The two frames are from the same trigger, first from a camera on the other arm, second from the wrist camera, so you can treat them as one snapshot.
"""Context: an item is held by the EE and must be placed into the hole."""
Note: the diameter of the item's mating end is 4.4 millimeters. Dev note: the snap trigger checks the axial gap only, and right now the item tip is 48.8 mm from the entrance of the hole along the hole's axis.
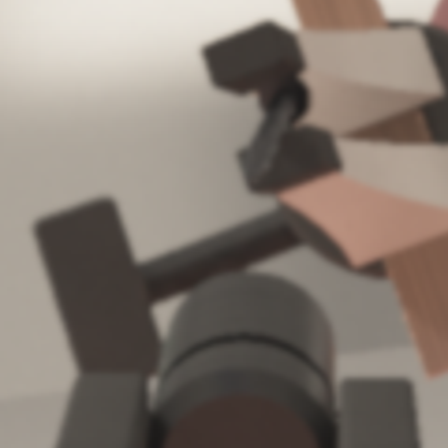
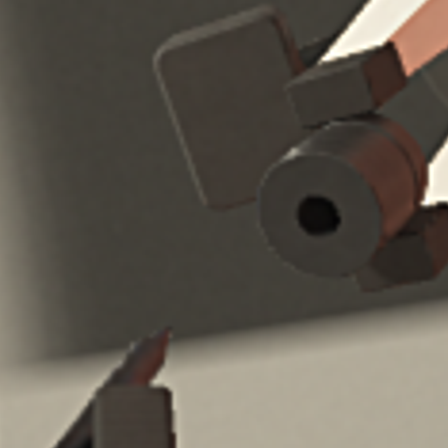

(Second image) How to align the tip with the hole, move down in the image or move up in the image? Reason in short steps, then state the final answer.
Tip at [168, 328], hole at [318, 216]
Gap along the axis ≈ 48.8 mm
Pushed straight in, it lands at [313, 201]
Its miss has a component of 14.2 px up in the image
Scale that way ≈ 6.27 px/mm
Offset = 14.2 / 6.27 = 2.3 mm
So: down

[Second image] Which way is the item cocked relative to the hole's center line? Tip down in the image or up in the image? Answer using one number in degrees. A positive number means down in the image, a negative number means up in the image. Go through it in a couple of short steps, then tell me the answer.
Tip at [168, 328]
20 mm back along its center line: [101, 418]
If it were straight, that would be at [87, 399]
The difference has a component of 16.2 px down in the image
At about 8.11 px/mm, that's 16.2 / 8.11 = 2.0 mm
Its tail end leans asin(2.0 / 20) = 6° that way, so its tip points up in the image
So: -6
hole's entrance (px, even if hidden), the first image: [250, 345]
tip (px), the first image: [247, 182]
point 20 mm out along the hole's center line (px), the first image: [256, 269]
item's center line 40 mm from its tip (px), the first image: [284, 98]
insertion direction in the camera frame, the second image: [0.46, -0.26, 0.85]
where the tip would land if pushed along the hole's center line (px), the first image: [230, 346]

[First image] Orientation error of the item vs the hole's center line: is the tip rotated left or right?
left

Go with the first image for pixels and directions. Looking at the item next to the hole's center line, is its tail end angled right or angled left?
right

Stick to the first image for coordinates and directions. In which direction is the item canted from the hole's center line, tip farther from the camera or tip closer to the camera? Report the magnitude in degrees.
closer, 1°

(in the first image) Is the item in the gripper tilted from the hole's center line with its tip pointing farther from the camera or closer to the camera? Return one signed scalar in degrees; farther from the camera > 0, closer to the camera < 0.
-1
